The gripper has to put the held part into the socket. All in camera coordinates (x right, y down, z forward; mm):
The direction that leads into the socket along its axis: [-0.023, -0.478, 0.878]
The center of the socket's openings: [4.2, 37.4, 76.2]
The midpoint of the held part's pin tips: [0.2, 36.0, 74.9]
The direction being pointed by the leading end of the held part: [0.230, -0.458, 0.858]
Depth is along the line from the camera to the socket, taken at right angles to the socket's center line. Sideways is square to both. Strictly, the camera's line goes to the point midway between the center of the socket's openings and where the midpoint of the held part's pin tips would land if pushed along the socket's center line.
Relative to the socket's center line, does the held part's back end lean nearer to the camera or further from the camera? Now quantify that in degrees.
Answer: 1° nearer
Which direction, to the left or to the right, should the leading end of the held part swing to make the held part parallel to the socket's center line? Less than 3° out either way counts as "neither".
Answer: left
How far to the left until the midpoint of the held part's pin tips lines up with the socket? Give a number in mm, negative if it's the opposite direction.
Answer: -4
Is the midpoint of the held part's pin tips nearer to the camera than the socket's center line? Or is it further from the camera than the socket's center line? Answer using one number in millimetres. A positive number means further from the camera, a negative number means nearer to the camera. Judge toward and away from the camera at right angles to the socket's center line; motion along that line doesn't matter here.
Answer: -2
